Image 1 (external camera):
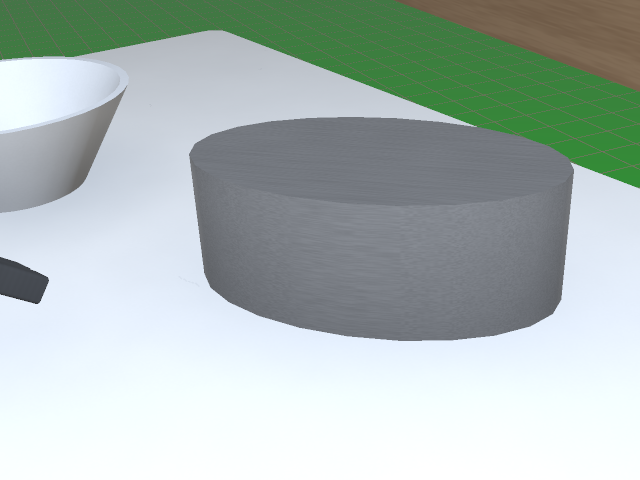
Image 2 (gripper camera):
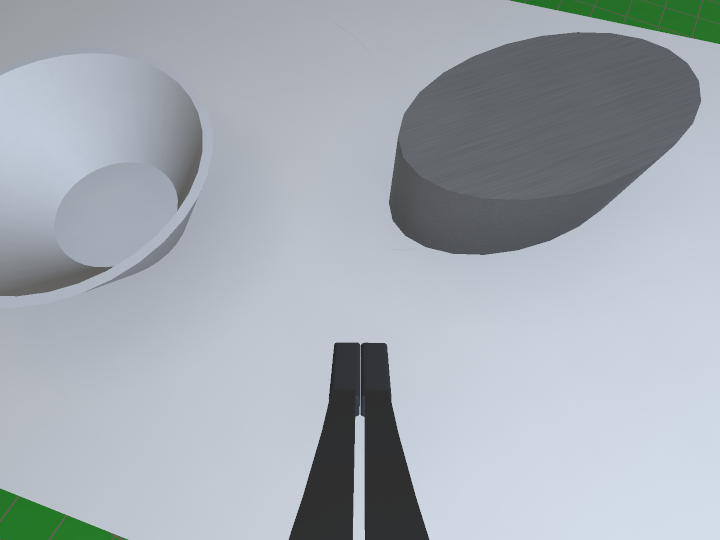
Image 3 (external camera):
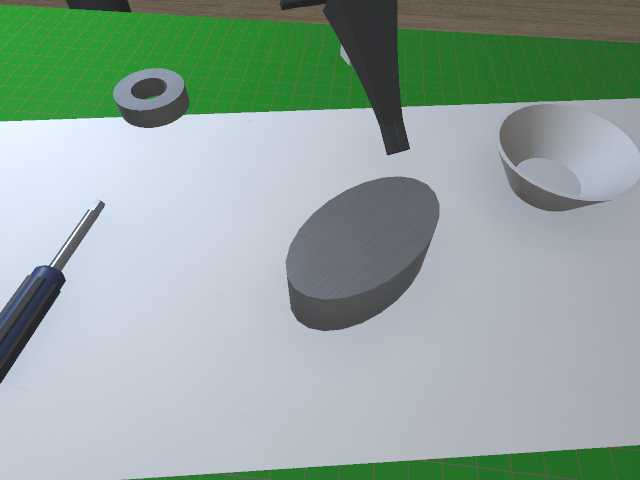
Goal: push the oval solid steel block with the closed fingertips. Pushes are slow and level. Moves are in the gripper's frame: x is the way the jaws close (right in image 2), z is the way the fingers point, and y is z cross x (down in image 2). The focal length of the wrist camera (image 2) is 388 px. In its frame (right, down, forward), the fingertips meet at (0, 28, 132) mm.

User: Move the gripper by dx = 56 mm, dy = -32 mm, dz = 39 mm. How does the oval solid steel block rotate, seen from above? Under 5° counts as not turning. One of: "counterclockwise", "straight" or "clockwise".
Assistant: straight

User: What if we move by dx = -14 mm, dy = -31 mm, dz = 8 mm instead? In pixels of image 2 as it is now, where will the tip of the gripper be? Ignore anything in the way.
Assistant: (317, 258)

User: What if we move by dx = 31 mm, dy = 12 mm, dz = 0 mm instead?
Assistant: (448, 377)

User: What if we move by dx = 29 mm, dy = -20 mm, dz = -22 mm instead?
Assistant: (471, 350)
